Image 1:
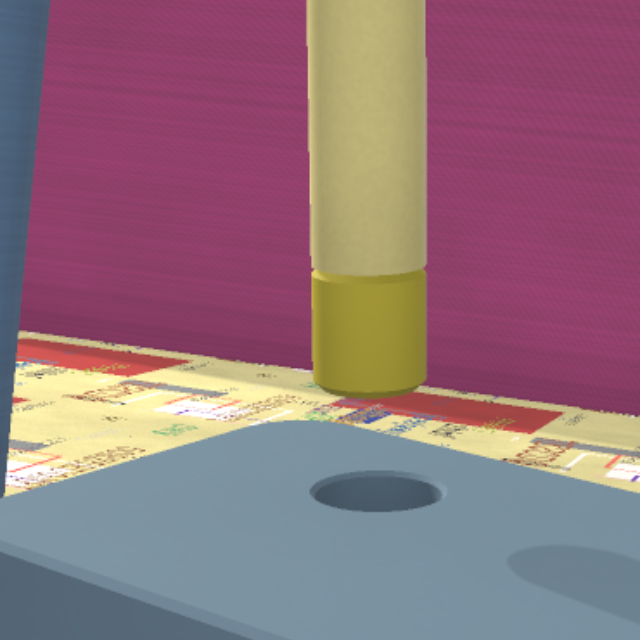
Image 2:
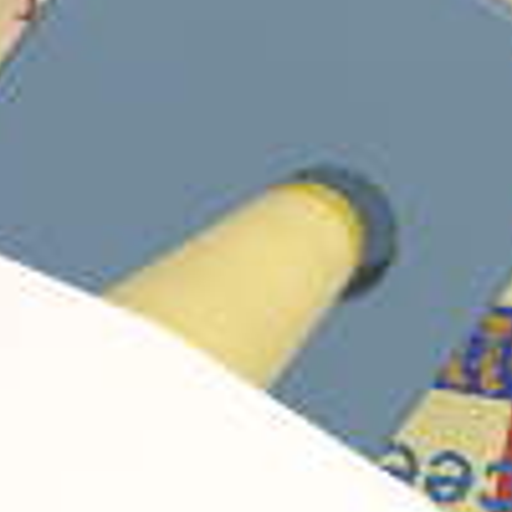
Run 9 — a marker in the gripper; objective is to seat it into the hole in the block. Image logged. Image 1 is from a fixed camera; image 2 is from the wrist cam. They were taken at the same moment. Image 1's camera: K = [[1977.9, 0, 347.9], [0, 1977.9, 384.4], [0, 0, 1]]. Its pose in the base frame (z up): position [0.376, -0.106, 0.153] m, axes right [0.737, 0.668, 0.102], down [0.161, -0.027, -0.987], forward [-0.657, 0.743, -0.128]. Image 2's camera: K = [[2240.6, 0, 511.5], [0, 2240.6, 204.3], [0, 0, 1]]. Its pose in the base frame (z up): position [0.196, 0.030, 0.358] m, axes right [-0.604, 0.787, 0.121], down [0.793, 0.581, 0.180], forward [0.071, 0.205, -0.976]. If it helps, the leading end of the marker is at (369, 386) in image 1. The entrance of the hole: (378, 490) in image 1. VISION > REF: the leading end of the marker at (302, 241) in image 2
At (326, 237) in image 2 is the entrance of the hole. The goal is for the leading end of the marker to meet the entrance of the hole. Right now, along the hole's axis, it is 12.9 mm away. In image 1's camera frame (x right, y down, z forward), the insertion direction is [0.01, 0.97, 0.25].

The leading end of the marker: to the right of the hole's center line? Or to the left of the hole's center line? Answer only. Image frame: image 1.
Left
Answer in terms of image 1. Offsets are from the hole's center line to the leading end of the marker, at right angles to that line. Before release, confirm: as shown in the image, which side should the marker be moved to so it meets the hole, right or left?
Right
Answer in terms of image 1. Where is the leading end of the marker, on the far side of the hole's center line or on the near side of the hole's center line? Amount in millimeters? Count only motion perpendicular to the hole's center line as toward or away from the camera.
1 mm to the near side
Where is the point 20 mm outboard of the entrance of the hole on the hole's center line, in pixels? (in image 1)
(377, 323)
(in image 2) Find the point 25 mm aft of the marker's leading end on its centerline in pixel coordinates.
(274, 267)
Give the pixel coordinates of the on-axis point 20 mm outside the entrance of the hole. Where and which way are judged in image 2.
(307, 256)
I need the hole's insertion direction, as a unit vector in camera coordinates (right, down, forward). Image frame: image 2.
[0.01, -0.08, 1.00]
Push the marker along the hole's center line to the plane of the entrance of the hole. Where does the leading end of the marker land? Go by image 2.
(314, 230)
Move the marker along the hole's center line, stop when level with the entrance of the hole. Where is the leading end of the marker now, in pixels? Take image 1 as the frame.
(370, 493)
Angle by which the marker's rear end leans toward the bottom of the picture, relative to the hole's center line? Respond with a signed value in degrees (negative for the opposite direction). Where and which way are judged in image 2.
0.0
